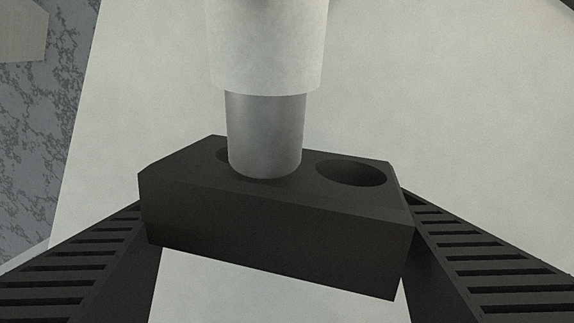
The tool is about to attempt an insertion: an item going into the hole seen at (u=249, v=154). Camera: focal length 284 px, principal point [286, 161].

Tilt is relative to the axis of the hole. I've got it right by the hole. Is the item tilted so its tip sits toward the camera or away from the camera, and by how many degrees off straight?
Tip away from the camera, 10°
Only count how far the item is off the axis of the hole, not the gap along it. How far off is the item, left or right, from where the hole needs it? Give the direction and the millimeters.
4 mm right
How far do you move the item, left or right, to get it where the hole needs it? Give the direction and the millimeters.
4 mm left
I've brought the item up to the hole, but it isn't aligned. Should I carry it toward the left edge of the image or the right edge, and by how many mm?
The left edge, 4 mm
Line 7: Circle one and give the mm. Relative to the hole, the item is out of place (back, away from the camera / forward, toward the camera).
Forward, toward the camera, 10 mm
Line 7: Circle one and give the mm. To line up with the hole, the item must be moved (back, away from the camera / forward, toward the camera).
Back, away from the camera, 10 mm
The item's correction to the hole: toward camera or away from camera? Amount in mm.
Away from camera, 10 mm.
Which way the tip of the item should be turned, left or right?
It should be turned to the left.
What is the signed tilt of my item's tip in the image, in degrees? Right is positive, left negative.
3°
